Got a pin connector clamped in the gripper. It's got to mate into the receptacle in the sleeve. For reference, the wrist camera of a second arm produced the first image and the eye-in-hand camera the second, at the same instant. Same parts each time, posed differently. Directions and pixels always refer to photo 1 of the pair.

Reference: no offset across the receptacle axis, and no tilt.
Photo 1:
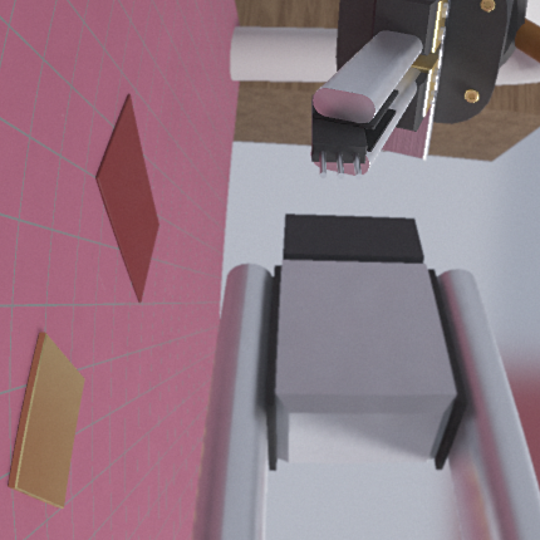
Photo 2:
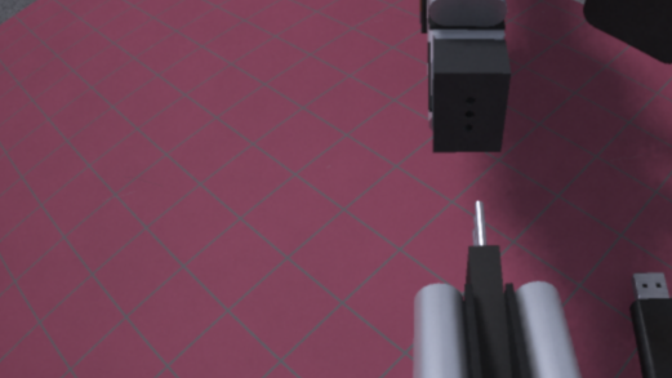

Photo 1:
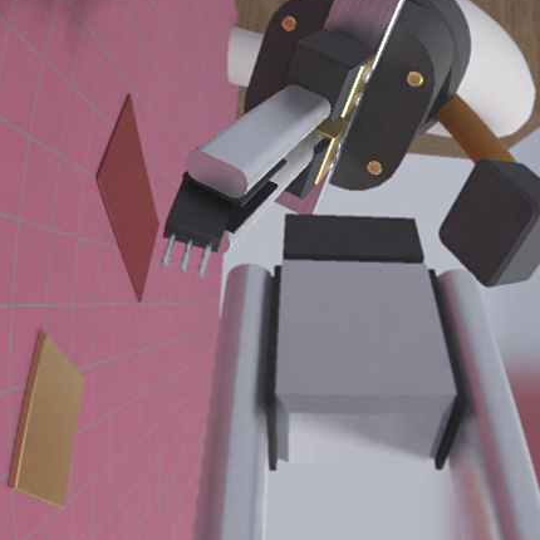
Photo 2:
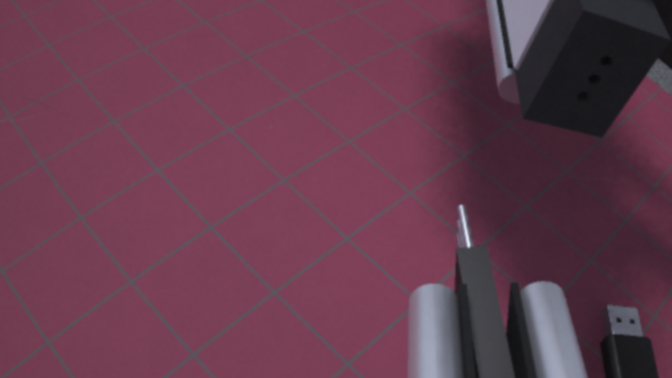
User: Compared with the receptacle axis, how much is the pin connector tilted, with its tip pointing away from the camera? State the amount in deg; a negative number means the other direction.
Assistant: 5.2
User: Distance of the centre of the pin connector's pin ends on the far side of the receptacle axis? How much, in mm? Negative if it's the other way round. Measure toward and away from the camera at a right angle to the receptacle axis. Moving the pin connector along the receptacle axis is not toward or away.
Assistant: 13.2
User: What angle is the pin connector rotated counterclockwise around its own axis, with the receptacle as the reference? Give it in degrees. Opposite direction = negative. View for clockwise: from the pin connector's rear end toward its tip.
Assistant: 16.0
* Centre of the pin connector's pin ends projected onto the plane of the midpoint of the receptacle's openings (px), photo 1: (175, 292)
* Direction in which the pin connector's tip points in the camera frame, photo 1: [-0.04, 0.69, -0.72]

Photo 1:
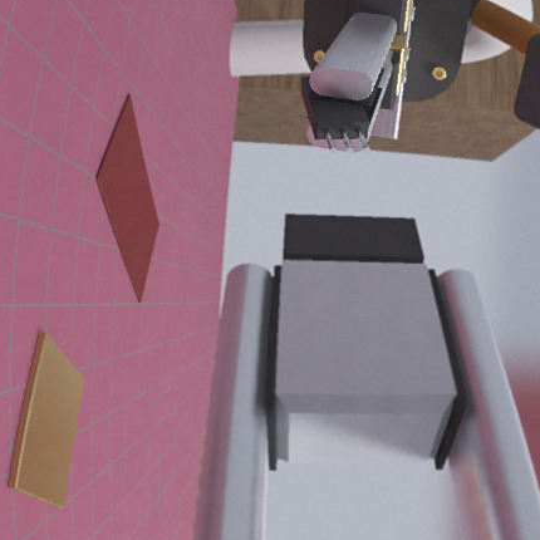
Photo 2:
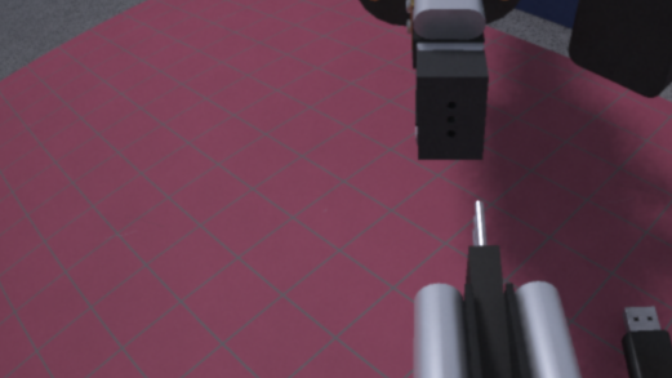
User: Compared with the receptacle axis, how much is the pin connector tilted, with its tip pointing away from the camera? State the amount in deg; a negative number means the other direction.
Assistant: 1.5
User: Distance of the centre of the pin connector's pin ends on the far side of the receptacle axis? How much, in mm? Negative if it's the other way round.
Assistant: -2.9
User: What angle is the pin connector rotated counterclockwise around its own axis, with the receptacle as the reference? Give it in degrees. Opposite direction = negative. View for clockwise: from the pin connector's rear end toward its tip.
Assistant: 0.0
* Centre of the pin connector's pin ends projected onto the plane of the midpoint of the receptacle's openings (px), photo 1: (360, 234)
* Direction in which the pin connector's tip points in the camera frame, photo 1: [0.17, 0.64, -0.75]

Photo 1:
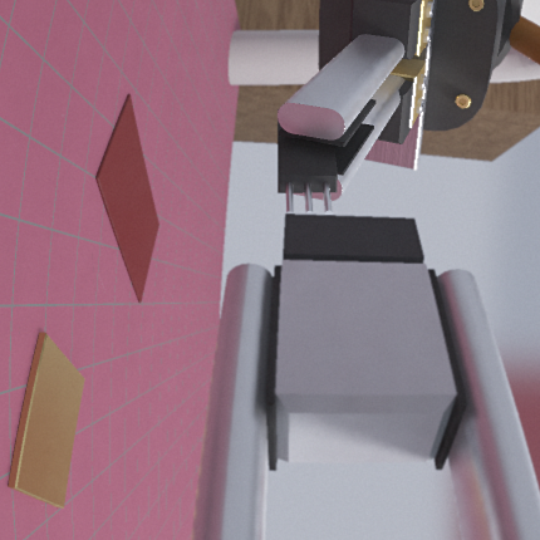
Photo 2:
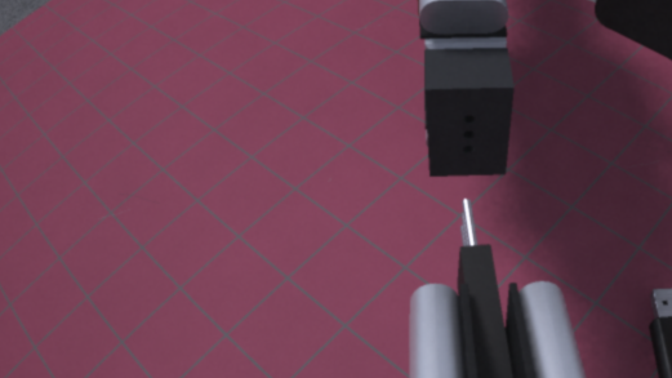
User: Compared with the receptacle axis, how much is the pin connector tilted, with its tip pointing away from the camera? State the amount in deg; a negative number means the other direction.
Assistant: 4.5
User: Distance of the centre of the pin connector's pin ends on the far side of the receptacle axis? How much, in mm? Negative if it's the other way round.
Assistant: 0.5
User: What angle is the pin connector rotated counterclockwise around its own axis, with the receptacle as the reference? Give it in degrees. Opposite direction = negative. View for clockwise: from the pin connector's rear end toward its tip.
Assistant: -1.8
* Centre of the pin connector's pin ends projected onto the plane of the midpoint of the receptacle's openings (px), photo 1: (309, 253)
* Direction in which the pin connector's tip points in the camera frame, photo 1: [0.08, 0.69, -0.72]
